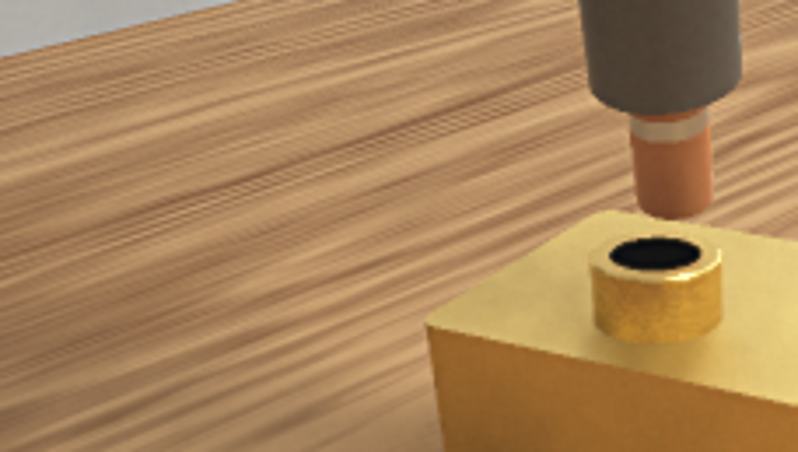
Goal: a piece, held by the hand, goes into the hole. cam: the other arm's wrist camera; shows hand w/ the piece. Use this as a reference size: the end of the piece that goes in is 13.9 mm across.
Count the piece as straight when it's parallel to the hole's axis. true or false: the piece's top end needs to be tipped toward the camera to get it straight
false
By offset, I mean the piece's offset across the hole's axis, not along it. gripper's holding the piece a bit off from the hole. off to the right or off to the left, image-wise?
to the right
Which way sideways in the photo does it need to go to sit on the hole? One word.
left
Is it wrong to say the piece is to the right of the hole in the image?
No
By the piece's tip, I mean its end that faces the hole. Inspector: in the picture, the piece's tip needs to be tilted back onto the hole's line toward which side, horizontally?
Left
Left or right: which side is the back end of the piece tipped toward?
Left
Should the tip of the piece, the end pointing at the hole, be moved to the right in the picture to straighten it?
No
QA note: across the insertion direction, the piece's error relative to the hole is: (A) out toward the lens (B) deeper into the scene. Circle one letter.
B
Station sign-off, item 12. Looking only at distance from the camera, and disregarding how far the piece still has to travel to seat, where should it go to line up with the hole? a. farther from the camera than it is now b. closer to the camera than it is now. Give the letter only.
b
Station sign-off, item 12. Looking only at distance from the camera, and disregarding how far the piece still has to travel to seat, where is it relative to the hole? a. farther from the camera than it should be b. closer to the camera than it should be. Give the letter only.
a
